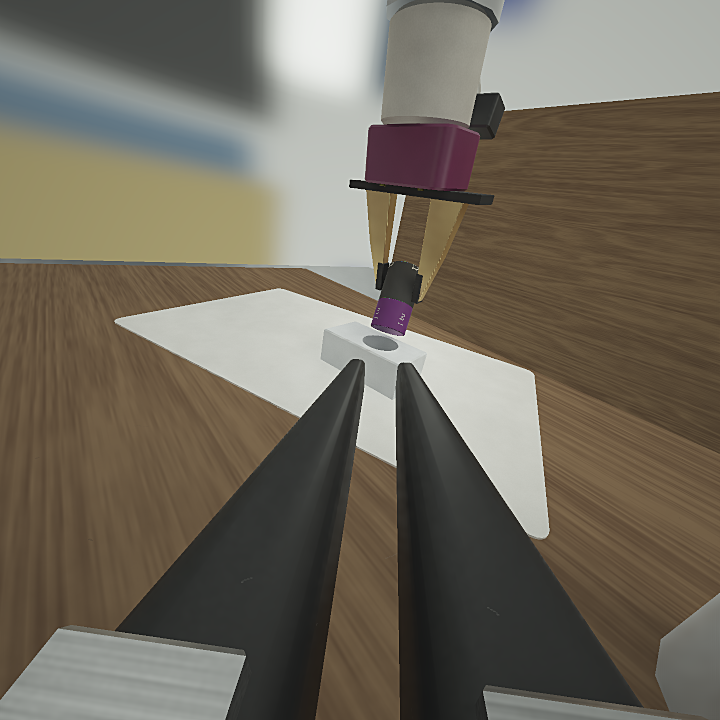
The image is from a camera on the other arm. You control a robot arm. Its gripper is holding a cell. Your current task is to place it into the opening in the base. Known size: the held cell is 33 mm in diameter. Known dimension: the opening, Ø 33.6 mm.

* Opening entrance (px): (380, 342)
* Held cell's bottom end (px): (387, 330)
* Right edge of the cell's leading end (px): (404, 335)
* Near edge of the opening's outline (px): (378, 349)
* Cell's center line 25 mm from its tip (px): (395, 305)
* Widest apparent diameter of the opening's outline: 37 px
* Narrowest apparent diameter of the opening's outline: 14 px
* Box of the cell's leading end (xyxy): [370, 324, 404, 336]
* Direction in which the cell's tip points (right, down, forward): [-0.30, 0.95, -0.05]
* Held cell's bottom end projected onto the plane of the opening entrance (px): (385, 339)
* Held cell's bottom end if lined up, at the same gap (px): (382, 333)
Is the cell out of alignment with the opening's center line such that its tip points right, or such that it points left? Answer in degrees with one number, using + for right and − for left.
-4.5
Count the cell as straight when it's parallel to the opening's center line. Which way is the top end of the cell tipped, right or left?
It's tipped right.
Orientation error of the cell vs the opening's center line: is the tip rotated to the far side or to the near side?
Near side
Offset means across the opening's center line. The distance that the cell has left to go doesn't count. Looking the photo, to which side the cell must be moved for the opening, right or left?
Left
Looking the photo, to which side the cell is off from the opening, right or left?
Right
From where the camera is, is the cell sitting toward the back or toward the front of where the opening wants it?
back
